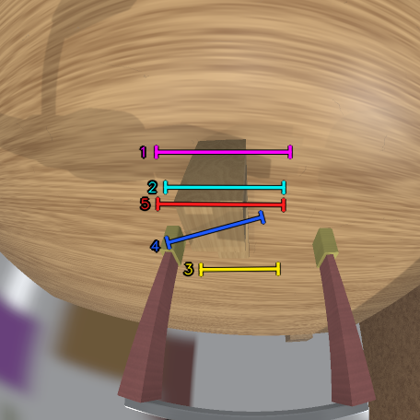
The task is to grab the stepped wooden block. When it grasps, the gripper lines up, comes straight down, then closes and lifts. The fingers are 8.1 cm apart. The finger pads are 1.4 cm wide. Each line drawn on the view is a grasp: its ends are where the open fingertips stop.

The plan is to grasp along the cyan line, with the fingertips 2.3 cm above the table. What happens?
It's held firmly, and lifts cleanly.
